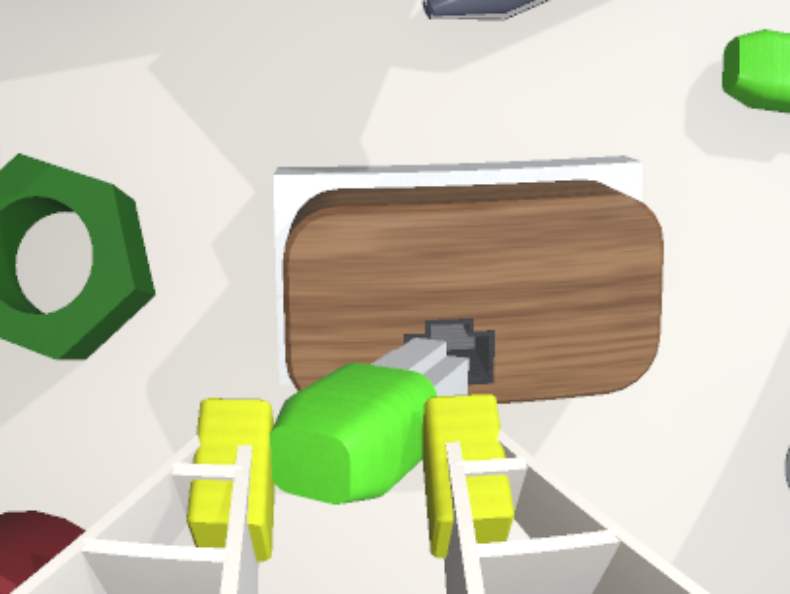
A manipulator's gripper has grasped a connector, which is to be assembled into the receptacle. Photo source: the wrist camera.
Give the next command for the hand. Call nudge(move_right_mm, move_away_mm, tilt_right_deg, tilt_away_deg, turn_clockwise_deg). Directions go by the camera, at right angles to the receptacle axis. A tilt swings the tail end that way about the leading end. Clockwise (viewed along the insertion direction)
nudge(3.3, 2.2, 27, 10, 0)
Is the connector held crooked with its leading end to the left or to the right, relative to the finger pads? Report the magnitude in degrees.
28° right
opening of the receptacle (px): [449, 359]
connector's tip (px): [431, 374]
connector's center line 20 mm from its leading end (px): [369, 421]
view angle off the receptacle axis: 21°
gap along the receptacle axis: 9.3 mm
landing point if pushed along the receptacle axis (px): [425, 353]
